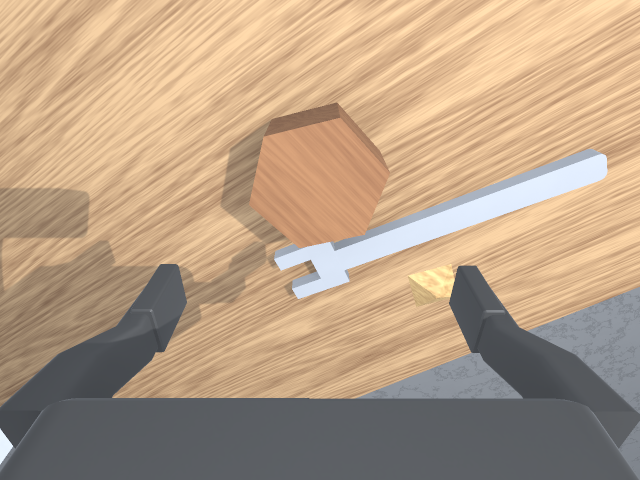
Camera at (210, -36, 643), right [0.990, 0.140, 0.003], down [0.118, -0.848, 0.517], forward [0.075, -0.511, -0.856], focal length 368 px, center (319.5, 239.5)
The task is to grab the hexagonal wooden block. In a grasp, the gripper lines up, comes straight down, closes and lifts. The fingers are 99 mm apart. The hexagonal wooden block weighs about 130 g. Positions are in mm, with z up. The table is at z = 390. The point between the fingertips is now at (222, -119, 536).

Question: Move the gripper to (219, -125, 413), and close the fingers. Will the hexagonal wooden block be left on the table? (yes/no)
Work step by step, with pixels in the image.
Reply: Open fingertips: (237, 174) and (387, 175)
Their height above the table: 23 mm
Way in: clear.
The fingers overlap it by 20 mm from their tips.
Width at the pads: 84 mm
Once gripped, the pads press on it about 15° from head-on.
Weight: about 130 g
Center of mass: (317, 176), 3 mm horizontally from the middle of where it's gripped
The pads can hold that.
Answer: no

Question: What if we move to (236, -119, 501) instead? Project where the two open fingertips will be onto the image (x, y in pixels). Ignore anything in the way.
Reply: (239, 240) and (459, 241)
